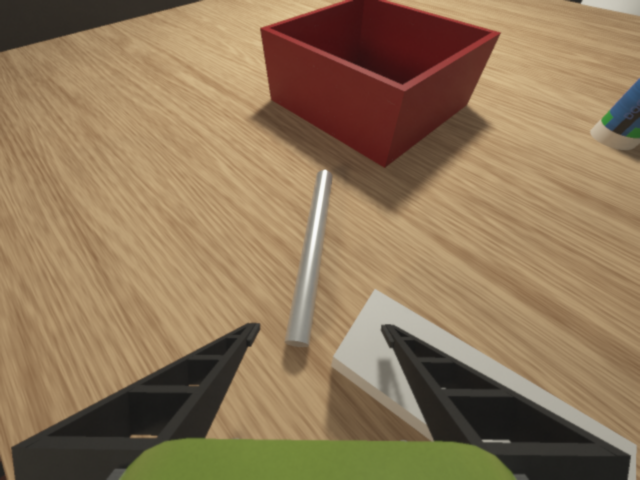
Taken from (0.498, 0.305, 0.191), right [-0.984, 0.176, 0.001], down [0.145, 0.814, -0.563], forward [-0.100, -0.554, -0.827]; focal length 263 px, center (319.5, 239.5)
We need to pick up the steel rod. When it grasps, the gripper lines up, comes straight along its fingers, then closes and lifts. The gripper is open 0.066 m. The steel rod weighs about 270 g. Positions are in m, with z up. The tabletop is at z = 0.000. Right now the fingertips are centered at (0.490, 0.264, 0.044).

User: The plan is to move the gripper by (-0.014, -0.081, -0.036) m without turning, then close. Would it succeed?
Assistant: Yes

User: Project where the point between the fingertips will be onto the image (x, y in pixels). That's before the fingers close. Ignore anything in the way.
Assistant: (319, 240)
